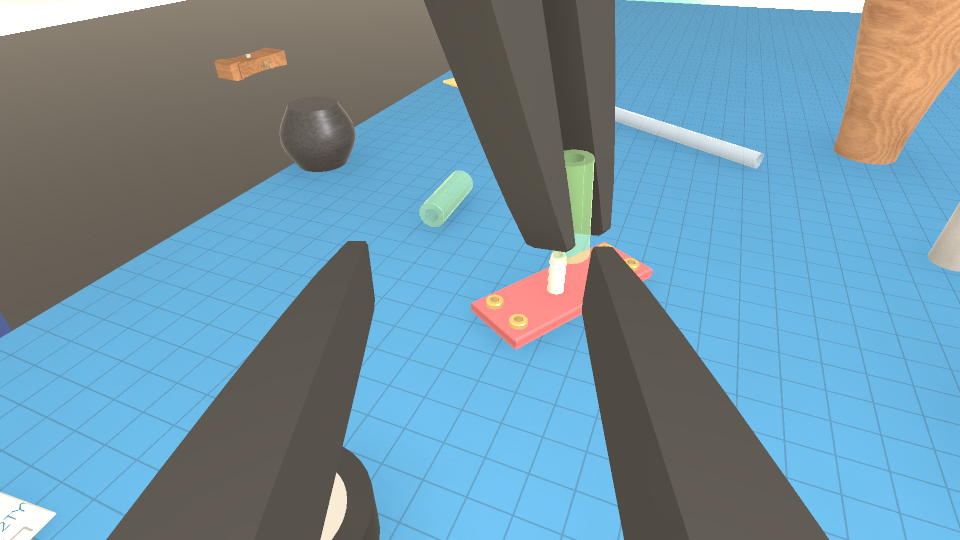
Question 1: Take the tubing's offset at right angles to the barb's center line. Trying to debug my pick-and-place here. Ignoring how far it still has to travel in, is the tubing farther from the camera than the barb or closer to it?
Closer
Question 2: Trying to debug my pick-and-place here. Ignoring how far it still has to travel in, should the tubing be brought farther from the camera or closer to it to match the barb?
Farther
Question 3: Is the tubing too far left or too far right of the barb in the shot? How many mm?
Right, 3.7 mm
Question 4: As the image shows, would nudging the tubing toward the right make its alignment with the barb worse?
Yes
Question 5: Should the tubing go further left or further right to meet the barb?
left
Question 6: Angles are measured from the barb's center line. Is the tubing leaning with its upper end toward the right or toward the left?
Its upper end is leaning toward the left.
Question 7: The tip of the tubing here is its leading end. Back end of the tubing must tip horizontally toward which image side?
Right
